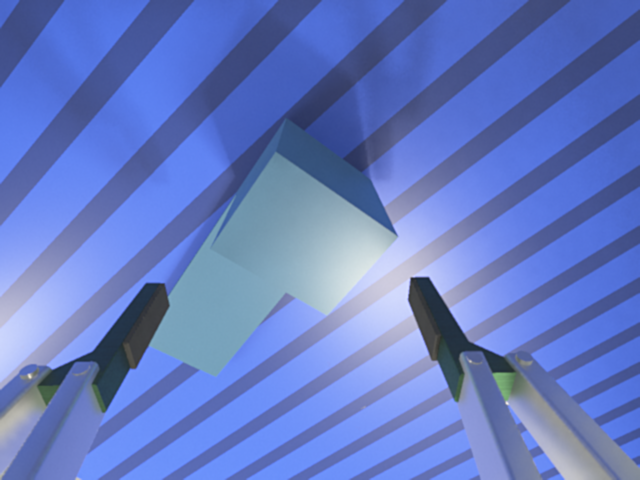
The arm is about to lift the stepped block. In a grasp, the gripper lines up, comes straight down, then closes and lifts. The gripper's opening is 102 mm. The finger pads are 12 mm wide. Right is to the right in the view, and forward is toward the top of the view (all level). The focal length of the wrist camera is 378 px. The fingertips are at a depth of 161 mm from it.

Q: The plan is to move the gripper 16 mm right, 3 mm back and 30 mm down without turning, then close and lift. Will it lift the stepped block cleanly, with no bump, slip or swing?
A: No

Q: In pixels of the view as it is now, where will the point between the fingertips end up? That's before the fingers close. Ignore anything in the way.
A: (323, 260)

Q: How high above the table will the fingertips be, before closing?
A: 24 mm

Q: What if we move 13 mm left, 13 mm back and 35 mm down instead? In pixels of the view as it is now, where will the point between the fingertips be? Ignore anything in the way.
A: (267, 275)

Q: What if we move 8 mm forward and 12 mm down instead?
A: (289, 260)
